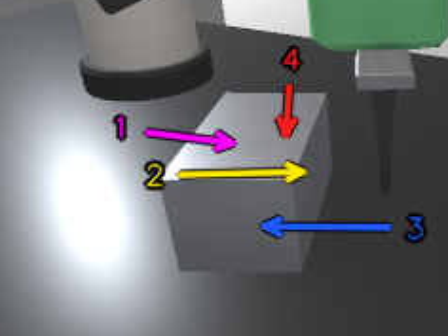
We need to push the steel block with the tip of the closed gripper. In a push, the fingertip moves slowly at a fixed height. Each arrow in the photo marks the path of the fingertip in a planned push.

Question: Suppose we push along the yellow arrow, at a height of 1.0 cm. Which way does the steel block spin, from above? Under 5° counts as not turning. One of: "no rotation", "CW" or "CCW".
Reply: CW
